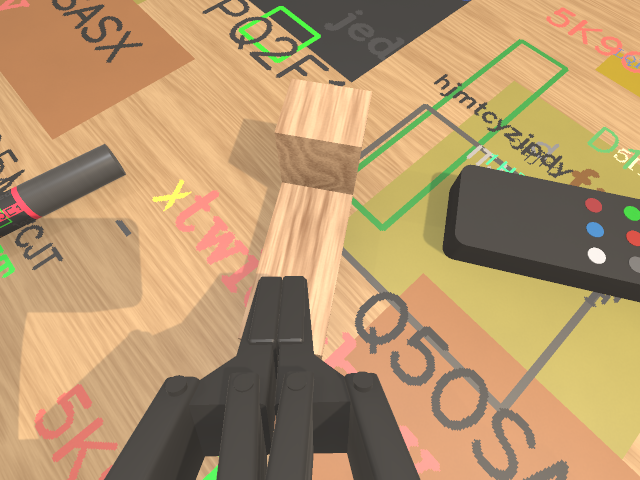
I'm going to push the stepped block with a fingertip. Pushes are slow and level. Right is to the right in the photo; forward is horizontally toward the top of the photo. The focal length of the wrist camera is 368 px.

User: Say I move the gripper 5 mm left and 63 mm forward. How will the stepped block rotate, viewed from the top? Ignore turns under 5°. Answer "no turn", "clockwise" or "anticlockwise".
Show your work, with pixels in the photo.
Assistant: The push goes from [284, 303] to [277, 152].
In the photo, it goes mostly up.
The center of mass is at [313, 200]. Projected to the push's height, it's at [313, 183].
The push's line passes left of the center of mass.
Pushing up, left of the center of mass, turns it clockwise.
Answer: clockwise
